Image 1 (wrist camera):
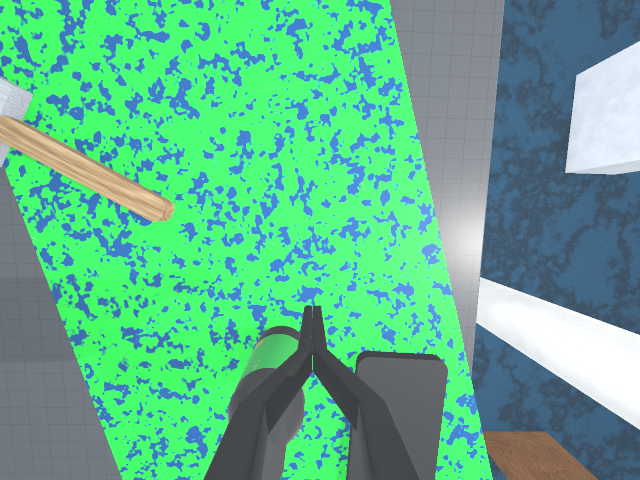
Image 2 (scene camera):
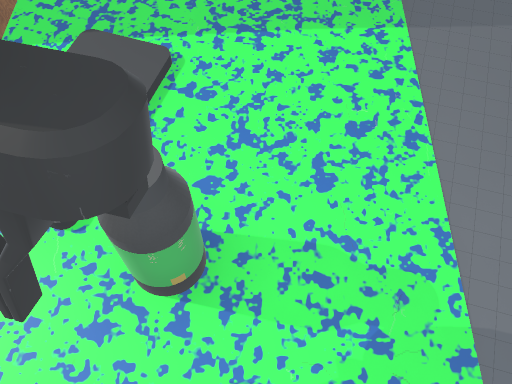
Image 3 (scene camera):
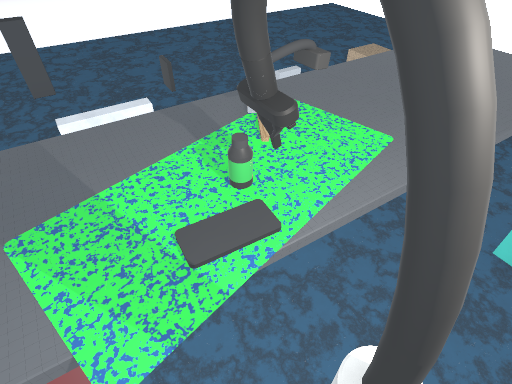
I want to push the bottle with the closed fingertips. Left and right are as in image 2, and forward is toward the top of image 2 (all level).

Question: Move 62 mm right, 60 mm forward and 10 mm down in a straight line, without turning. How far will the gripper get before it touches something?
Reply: About 36 mm
